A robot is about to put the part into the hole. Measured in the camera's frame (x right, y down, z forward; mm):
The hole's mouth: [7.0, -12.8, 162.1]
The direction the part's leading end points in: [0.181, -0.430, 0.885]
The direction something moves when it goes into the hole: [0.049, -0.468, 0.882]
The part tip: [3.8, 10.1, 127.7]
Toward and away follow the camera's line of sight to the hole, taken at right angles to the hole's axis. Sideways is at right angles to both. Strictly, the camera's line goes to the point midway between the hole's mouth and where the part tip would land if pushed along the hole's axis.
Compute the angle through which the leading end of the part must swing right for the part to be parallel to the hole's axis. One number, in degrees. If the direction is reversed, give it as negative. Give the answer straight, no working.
-8
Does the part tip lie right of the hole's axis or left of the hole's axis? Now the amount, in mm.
left, 1.1 mm
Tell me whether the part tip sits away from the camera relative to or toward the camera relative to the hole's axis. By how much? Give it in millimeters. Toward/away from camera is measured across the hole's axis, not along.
away, 4.1 mm
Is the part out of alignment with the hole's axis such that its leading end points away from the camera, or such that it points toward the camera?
away
